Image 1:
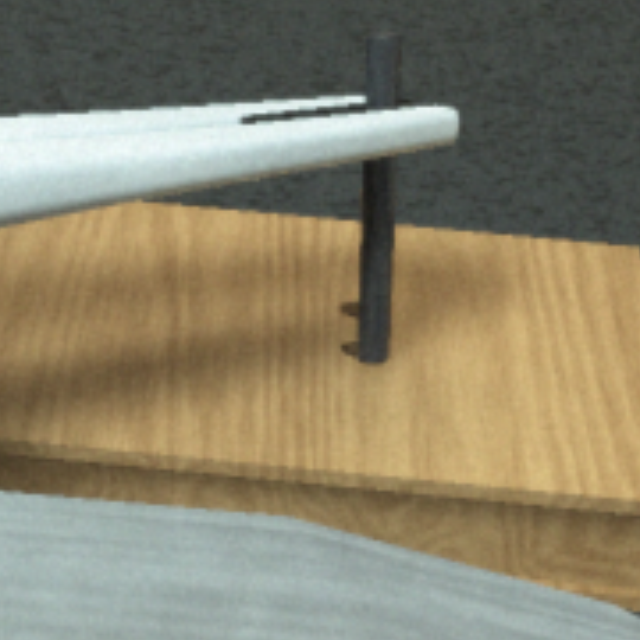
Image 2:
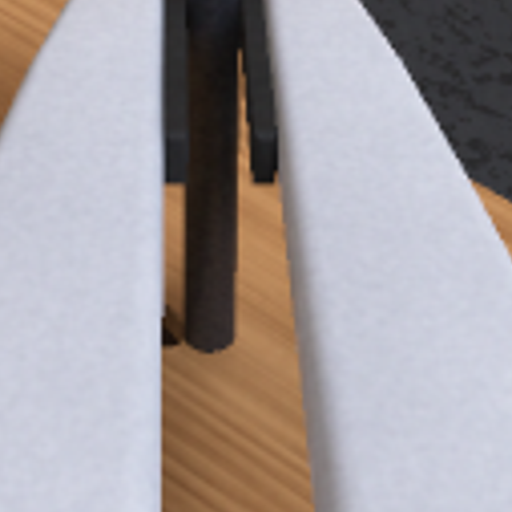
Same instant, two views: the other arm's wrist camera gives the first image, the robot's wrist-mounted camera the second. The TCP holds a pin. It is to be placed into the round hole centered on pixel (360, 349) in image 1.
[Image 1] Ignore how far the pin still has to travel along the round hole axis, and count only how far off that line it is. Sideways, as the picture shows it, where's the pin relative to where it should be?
Too far right
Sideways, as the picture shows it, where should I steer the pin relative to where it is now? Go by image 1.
Further left
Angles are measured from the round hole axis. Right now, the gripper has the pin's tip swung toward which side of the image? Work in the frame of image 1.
Right
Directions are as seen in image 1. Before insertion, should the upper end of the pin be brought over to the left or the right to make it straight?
right
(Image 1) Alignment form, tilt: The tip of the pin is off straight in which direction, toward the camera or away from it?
The tip is off straight by 13° toward the camera.
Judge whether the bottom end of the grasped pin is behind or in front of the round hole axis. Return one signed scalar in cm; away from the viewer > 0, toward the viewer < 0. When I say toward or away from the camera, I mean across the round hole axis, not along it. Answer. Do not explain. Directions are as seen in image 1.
-0.4
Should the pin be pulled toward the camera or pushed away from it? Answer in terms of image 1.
pushed
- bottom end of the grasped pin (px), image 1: (372,360)
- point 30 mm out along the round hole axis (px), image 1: (394,147)
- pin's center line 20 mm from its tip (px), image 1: (377,217)
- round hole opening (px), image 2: (155,323)
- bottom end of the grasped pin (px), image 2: (209,336)
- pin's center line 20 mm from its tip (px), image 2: (211,144)
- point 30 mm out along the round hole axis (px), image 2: (245,42)
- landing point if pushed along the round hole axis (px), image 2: (207,342)
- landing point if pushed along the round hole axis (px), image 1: (372,365)
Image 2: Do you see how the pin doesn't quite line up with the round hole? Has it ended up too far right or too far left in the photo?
It's ended up too far right.
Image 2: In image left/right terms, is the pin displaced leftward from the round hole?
No
